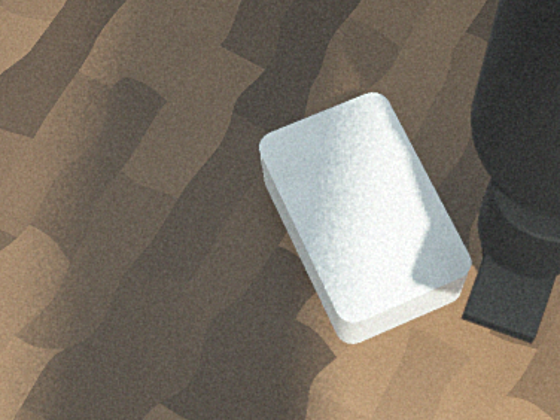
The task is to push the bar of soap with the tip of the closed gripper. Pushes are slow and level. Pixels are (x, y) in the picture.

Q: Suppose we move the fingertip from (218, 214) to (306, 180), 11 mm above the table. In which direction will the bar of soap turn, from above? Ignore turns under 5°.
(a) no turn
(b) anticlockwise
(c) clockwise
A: c
